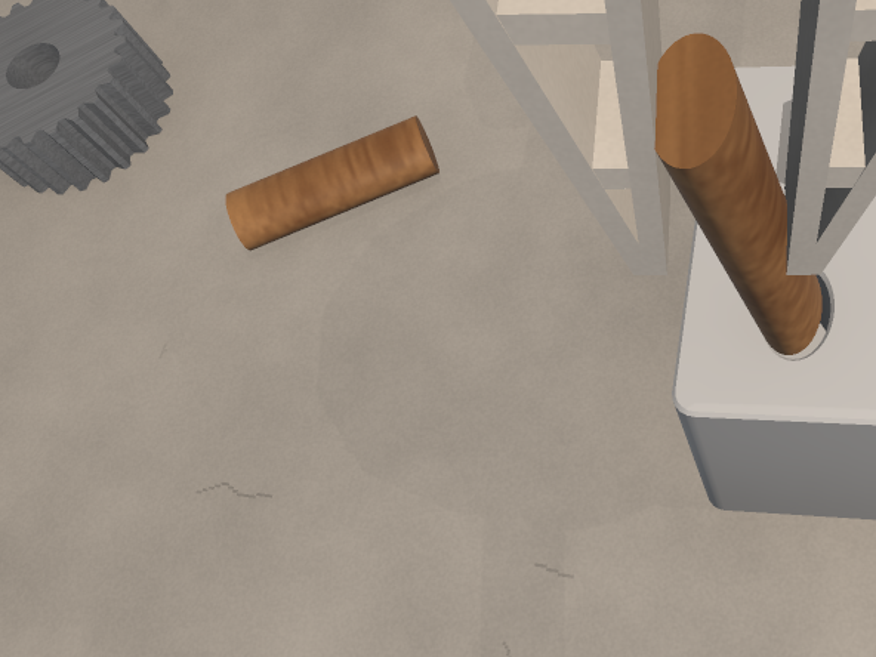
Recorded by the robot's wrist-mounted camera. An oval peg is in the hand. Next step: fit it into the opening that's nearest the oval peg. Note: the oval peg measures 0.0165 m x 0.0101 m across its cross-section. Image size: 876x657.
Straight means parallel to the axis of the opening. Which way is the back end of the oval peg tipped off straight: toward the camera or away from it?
The back end is tipped toward the camera.

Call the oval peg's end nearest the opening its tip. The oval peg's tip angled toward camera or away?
away

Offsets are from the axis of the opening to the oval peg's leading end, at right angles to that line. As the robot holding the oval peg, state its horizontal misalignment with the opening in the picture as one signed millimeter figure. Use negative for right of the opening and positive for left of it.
+1.1 mm

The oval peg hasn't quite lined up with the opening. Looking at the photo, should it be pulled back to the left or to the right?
It should be pulled back to the right.

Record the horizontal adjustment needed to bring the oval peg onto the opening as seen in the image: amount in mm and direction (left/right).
1.1 mm right

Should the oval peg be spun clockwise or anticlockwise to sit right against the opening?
clockwise

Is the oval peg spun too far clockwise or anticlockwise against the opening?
anticlockwise

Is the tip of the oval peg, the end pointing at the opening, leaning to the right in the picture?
Yes

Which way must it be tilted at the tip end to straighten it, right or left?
left
